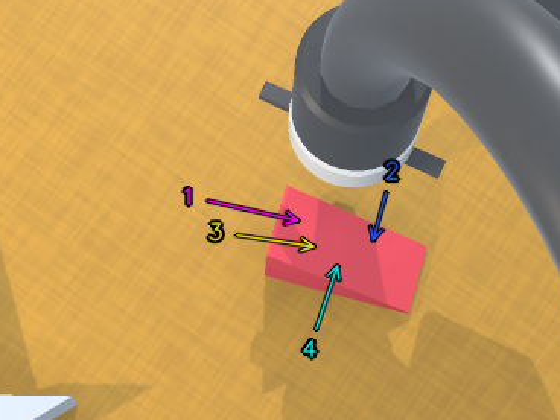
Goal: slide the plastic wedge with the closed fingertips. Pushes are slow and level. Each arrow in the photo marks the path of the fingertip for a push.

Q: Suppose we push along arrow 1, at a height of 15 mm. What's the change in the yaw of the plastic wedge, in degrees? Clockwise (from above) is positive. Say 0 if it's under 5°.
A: 14
